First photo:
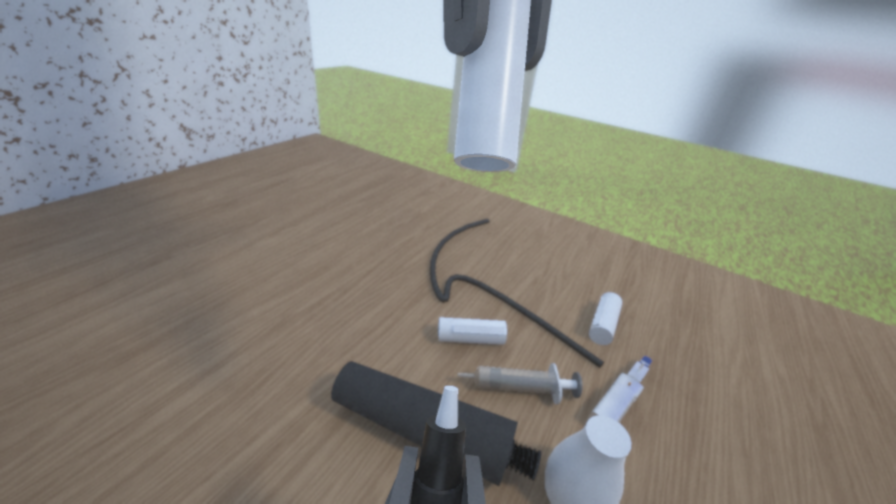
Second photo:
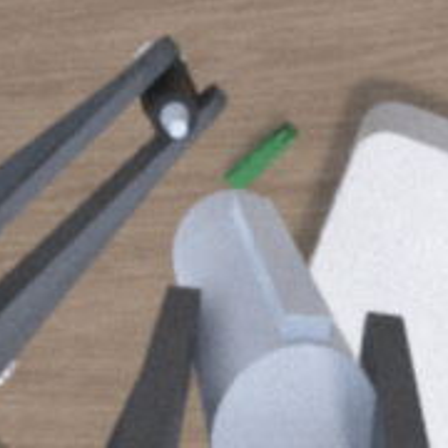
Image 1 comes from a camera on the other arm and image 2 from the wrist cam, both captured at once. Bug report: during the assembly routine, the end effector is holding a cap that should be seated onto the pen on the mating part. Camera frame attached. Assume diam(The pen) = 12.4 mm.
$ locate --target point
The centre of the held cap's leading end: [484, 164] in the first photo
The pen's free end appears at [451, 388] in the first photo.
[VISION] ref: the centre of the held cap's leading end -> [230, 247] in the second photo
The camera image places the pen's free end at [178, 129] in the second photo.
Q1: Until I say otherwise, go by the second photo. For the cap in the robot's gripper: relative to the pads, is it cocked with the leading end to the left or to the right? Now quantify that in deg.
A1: 11.8° left
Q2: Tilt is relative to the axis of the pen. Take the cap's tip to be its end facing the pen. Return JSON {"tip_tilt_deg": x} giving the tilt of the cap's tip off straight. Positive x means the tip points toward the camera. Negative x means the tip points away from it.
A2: {"tip_tilt_deg": -2.9}
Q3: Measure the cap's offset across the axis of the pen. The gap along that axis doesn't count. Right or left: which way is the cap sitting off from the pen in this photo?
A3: right
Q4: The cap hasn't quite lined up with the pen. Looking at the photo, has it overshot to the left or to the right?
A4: It has overshot to the right.
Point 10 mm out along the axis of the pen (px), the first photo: [456, 352]
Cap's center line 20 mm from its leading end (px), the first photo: [490, 95]
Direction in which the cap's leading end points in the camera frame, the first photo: [-0.09, 1.00, -0.03]
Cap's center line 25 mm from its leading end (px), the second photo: [256, 320]
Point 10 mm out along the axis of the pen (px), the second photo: [182, 143]
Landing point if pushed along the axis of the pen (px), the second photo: [188, 124]
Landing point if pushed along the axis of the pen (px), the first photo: [454, 385]
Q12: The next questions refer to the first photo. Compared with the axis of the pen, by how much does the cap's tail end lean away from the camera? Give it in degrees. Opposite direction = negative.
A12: 1.4
